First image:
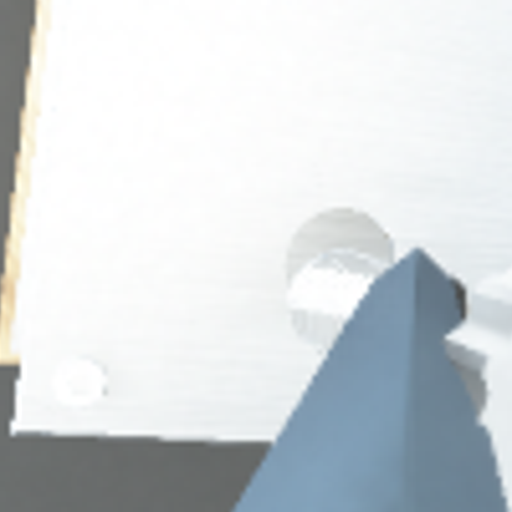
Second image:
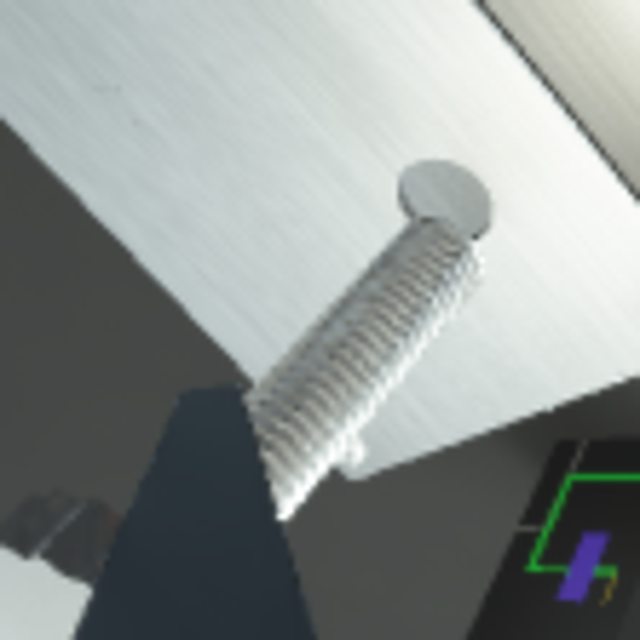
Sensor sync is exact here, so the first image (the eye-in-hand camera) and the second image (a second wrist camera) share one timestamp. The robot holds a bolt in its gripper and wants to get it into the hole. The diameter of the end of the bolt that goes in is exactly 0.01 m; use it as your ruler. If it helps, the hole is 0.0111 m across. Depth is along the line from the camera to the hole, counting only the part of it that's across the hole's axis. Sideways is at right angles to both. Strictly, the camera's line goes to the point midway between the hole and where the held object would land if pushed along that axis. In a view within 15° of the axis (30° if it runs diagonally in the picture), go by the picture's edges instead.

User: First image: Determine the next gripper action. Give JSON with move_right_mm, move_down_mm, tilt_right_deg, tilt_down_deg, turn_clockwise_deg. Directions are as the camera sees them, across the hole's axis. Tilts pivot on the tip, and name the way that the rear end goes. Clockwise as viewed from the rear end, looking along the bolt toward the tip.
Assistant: {"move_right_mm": 2.3, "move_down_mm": -2.1, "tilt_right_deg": -6, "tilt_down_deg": 2, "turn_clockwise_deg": 0}
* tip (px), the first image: (337, 301)
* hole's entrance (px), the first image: (340, 263)
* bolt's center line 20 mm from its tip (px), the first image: (415, 333)
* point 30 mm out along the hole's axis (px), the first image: (421, 321)
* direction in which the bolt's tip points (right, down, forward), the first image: [-0.42, -0.03, 0.91]
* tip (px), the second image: (442, 255)
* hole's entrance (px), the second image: (444, 202)
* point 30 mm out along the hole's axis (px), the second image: (328, 382)
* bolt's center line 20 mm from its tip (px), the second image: (342, 369)
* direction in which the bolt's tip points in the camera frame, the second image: [0.53, -0.60, 0.60]
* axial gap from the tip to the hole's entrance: 8.9 mm
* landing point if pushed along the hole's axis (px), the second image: (472, 207)
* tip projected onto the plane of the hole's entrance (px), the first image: (318, 285)
